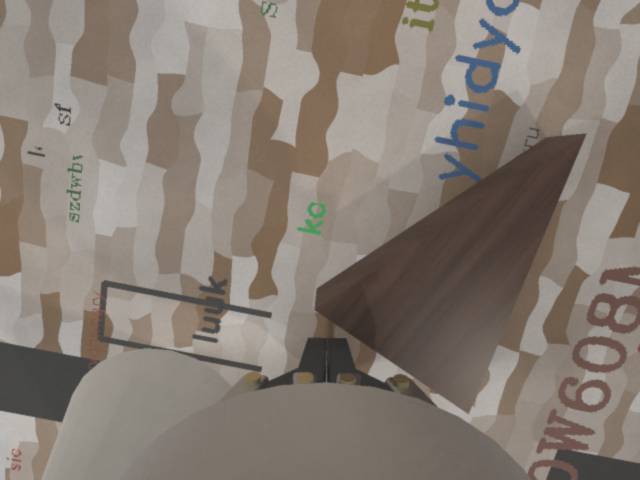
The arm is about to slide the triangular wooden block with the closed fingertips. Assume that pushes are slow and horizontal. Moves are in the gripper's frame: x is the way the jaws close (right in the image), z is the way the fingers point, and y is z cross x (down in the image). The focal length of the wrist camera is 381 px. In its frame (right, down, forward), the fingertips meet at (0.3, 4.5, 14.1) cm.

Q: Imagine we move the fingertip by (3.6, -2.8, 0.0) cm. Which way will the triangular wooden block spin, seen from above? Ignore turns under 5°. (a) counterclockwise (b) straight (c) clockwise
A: b
